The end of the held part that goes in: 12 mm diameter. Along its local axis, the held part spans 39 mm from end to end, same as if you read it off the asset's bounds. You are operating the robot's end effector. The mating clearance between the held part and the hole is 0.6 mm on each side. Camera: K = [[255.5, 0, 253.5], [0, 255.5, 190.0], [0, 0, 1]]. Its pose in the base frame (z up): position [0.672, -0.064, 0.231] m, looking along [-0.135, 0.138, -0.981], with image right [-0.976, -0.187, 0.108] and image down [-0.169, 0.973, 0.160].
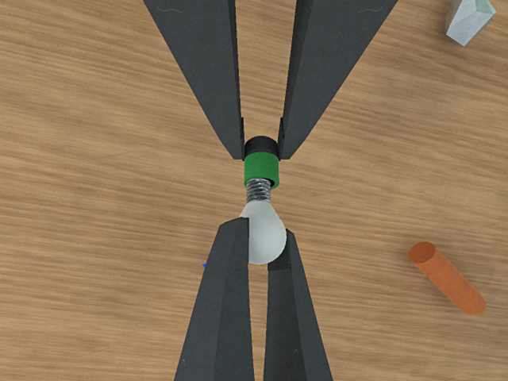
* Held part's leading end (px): (258, 182)
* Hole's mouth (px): (261, 183)
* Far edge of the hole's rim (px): (261, 189)
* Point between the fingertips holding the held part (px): (258, 226)
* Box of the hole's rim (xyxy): [248, 177, 274, 189]
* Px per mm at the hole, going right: 2.0
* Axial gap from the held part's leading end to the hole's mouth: 0.2 mm
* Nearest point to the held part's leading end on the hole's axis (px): (261, 184)
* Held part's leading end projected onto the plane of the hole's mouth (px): (258, 182)
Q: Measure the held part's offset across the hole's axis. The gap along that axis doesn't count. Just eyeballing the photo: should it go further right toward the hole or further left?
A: It should go further right.
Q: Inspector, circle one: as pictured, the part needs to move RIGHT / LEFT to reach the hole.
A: Right
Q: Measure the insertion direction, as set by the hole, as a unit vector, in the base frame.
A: [0.10, -0.83, -0.54]
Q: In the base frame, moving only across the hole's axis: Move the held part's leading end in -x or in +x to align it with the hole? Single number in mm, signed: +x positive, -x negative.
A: -1.9
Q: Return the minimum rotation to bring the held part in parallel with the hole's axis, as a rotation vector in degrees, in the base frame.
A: [0, 0, 0]
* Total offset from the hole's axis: 2.2 mm
